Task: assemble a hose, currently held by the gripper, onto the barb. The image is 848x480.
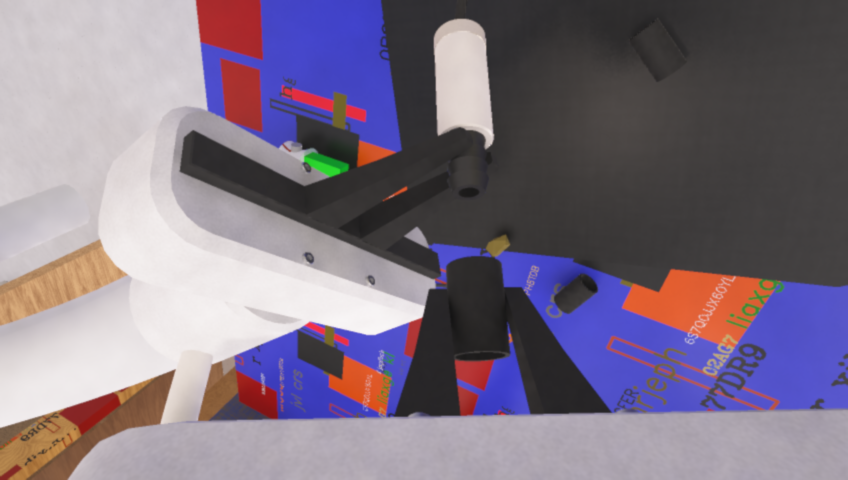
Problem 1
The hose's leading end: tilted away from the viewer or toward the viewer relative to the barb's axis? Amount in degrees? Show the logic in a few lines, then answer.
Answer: If it were straight, the hose would be seen about 70° from end-on
It's seen about 70° from end-on
Its rear end leans 70 - 70 = 0°
=> 0 deg
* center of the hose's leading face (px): x=473, y=265
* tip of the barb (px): x=468, y=192
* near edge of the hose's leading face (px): x=473, y=255
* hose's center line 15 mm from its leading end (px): x=477, y=312
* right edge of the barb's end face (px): x=485, y=191
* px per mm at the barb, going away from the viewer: 1.4
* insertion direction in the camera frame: [-0.02, -0.92, 0.39]
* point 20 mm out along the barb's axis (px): x=472, y=247
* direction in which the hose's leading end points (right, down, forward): [-0.03, -0.92, 0.39]
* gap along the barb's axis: 27.0 mm
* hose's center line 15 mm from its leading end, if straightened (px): x=476, y=312
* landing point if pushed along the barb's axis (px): x=468, y=189
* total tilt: 1 deg
